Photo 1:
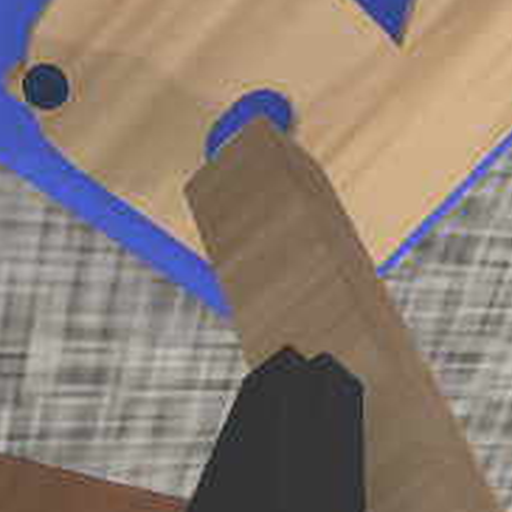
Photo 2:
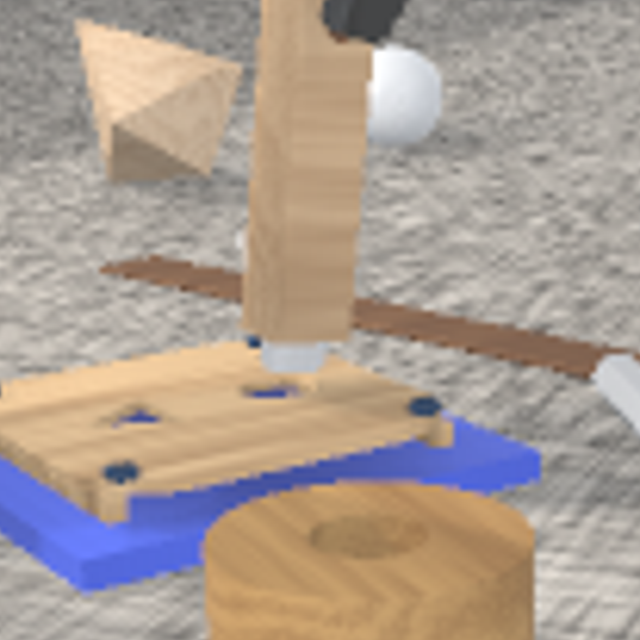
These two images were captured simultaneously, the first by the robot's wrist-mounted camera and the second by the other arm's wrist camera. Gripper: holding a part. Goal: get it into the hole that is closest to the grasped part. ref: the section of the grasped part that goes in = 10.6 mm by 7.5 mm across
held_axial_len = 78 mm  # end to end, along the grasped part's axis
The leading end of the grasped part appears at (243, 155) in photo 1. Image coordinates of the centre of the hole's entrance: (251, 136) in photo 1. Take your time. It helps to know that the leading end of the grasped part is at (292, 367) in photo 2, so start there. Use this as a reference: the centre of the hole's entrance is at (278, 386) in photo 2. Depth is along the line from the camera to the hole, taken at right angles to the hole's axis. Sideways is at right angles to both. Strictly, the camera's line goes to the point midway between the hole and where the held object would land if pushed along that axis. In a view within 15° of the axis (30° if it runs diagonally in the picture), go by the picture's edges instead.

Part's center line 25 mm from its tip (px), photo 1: (296, 273)
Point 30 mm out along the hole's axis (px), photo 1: (345, 263)
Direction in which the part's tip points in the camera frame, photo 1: [-0.30, -0.62, 0.72]
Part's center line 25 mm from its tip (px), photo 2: (304, 203)
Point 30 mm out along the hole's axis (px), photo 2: (271, 189)
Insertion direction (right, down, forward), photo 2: [0.03, 0.95, 0.31]
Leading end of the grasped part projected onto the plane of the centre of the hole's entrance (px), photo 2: (292, 385)
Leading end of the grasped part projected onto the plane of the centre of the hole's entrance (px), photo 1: (236, 145)

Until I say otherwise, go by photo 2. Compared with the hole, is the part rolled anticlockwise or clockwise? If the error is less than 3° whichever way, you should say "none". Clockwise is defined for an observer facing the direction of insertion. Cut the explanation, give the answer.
none

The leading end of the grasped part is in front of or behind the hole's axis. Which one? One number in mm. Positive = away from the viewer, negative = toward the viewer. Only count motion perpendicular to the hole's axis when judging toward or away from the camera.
0

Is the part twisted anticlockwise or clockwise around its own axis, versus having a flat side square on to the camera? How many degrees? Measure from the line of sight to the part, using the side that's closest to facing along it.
Unclear from this view: somewhere between 27° anticlockwise and 68° anticlockwise. A closer look or another angle would help.
